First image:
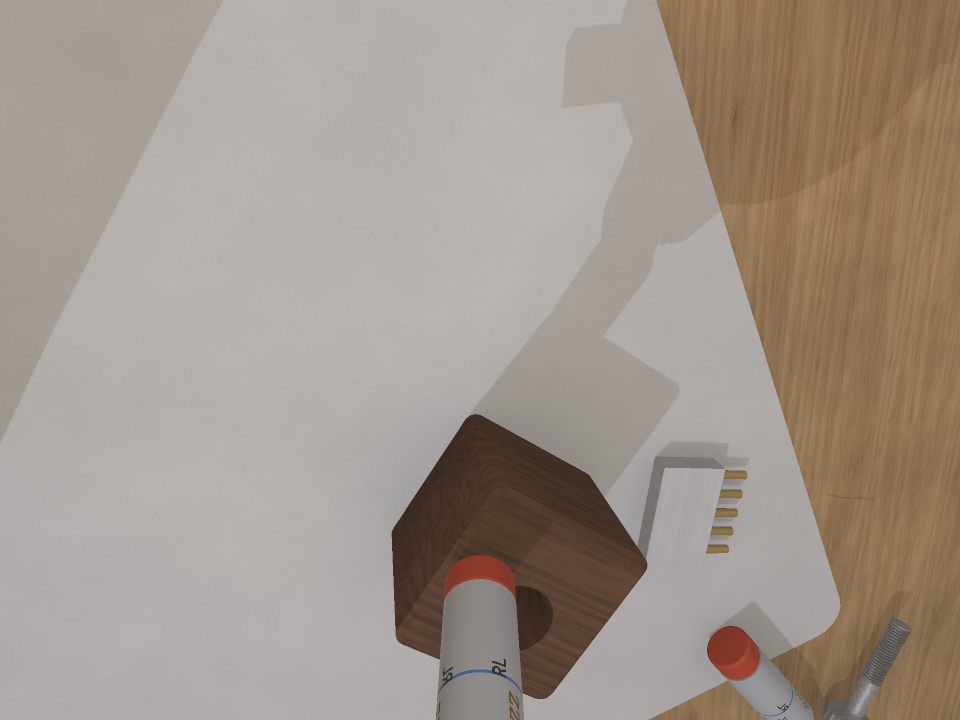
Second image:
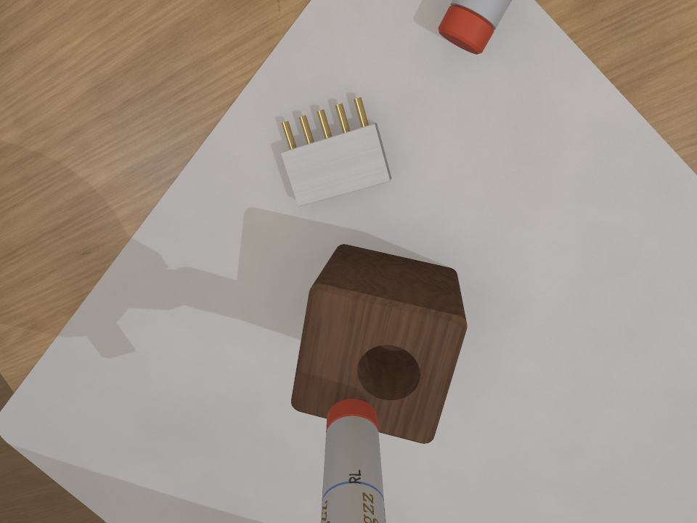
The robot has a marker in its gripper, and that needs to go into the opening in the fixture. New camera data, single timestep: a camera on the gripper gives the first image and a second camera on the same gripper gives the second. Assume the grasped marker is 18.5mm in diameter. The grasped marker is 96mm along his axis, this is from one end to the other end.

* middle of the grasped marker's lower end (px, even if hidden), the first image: [479, 580]
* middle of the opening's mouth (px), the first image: [514, 619]
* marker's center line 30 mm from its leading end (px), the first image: [479, 676]
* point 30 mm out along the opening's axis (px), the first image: [540, 705]
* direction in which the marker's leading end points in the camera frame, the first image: [0.00, -0.40, 0.91]
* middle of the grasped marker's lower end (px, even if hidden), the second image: [352, 417]
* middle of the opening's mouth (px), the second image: [388, 373]
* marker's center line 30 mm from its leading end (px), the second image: [352, 486]
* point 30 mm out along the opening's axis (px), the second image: [380, 426]
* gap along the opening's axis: 5 mm
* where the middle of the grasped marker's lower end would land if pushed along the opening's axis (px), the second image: [353, 409]
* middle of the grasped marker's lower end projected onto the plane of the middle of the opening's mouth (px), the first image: [477, 569]
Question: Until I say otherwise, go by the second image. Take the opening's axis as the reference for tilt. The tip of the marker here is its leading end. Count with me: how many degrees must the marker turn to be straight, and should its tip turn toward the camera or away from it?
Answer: 4 degrees, away from the camera.
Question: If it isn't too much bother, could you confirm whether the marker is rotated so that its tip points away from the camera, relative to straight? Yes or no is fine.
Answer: No
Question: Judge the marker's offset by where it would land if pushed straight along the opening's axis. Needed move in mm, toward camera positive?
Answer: 19 mm
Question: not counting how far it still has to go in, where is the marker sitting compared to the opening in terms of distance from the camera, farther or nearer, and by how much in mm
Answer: farther, 19 mm
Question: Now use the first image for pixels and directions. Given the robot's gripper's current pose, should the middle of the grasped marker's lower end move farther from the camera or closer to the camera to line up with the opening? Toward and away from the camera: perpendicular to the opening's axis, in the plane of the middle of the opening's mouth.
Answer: farther
